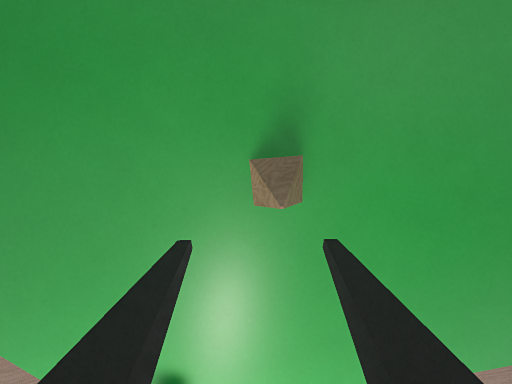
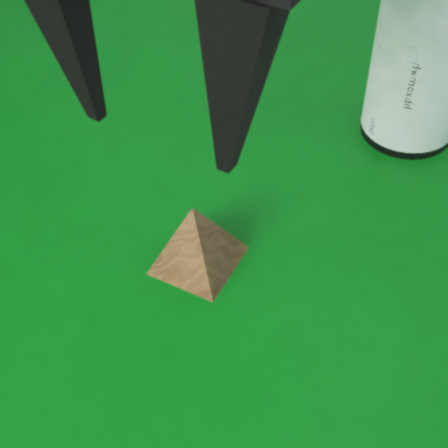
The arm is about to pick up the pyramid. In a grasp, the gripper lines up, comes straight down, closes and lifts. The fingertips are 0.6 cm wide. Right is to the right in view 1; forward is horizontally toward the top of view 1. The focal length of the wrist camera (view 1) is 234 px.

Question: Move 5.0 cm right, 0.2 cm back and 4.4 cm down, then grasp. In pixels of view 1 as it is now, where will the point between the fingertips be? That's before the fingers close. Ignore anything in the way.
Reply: [336, 200]

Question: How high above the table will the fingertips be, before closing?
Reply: 2.5 cm

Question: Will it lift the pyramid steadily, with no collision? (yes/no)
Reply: no

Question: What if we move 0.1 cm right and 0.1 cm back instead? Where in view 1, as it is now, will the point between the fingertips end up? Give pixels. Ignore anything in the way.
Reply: [260, 244]

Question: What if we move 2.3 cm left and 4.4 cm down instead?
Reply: [221, 197]

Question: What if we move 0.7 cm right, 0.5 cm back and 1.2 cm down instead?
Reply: [270, 234]

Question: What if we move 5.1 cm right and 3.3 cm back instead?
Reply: [354, 292]
